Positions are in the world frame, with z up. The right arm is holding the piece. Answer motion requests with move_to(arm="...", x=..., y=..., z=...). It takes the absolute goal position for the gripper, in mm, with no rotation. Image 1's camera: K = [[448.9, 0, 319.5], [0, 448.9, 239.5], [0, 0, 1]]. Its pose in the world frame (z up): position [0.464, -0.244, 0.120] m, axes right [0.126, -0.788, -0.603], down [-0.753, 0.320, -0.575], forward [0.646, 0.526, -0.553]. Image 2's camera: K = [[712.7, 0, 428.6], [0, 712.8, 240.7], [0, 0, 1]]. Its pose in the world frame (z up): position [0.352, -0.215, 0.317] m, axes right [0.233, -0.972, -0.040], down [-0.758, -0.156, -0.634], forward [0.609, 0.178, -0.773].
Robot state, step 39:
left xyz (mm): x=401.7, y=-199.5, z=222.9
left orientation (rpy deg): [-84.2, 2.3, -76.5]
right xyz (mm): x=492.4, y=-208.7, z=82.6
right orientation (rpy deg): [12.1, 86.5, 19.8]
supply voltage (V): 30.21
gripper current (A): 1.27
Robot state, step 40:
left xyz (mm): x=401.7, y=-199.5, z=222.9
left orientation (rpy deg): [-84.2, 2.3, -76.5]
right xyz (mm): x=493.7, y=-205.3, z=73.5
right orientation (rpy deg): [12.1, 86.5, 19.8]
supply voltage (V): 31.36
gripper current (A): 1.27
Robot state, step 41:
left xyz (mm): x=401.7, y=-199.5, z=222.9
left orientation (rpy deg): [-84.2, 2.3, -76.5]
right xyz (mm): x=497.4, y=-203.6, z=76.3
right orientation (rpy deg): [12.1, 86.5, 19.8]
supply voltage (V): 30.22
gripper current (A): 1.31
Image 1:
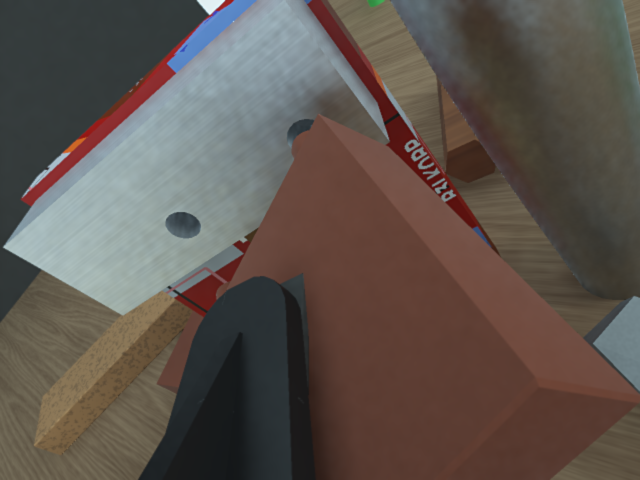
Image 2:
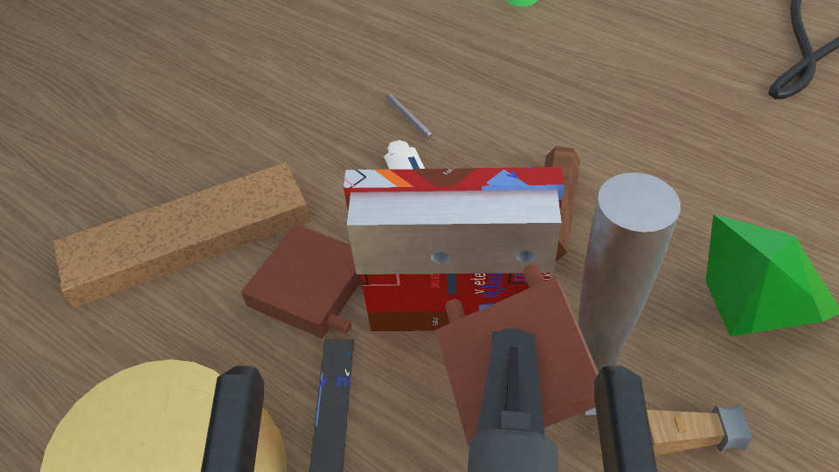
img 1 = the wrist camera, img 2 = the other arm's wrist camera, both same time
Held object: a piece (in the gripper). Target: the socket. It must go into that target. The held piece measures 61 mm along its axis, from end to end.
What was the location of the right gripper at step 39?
x=492.4, y=-208.7, z=82.6
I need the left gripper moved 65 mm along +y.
move_to(arm="left", x=401.7, y=-134.5, z=222.9)
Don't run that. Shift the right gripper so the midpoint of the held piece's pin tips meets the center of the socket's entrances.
move_to(arm="right", x=506.9, y=-198.4, z=81.8)
